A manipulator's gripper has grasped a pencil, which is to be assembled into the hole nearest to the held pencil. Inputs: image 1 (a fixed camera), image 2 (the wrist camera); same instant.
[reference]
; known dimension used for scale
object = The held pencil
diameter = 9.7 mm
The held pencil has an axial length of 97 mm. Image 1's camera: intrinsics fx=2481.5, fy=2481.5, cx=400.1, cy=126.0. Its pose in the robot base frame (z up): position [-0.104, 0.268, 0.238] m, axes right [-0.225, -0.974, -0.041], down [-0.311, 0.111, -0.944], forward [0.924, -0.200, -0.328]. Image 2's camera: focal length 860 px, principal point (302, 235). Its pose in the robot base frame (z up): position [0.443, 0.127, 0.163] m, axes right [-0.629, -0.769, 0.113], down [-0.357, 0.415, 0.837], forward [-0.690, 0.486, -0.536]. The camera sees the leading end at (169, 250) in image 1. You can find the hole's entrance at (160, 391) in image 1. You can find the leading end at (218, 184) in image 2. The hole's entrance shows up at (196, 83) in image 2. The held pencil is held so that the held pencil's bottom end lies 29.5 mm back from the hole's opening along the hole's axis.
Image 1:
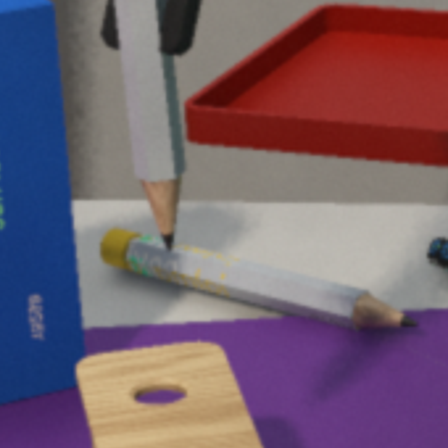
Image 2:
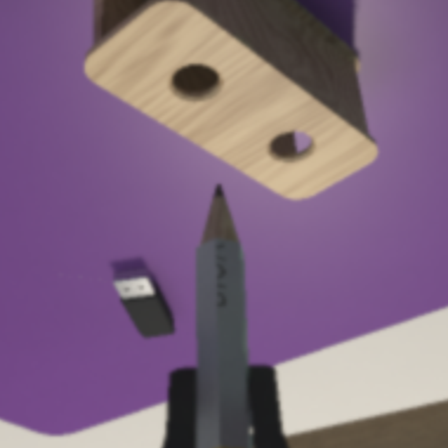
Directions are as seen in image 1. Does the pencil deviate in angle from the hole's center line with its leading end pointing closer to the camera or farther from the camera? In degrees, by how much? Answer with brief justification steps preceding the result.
Leading end at (169, 250)
30 mm back along its center line: (152, 101)
If it were straight, that would be at (158, 102)
The difference has a component of 1.2 px farther from the camera
At about 1.66 px/mm, that's 1.2 / 1.66 = 0.7 mm
Its rear end leans asin(0.7 / 30) = 1° that way, so its leading end points closer to the camera
=> Closer, 1°
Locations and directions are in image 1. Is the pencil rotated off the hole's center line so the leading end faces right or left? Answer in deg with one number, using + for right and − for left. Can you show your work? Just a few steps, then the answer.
Leading end at (169, 250)
30 mm back along its center line: (152, 101)
If it were straight, that would be at (158, 102)
The difference has a component of 5.5 px left
At about 5.34 px/mm, that's 5.5 / 5.34 = 1.0 mm
Its rear end leans asin(1.0 / 30) = 2° that way, so its leading end points right
=> 2
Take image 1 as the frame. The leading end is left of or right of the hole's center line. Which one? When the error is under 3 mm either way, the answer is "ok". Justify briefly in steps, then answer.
Leading end at (169, 250), hole at (160, 391)
Gap along the axis ≈ 29.5 mm
Pushed straight in, it lands at (180, 389)
Its miss has a component of 20.1 px right
Scale that way ≈ 5.13 px/mm
Offset = 20.1 / 5.13 = 3.9 mm
=> Right
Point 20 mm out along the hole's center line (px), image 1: (152, 297)
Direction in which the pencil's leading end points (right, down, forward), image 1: [0.08, 0.95, 0.31]
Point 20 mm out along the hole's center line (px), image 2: (200, 155)
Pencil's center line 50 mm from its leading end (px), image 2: (224, 425)
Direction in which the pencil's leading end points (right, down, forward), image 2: [-0.07, -0.84, 0.54]
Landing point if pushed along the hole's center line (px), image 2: (210, 75)
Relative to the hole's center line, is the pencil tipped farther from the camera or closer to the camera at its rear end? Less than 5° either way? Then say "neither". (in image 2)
neither
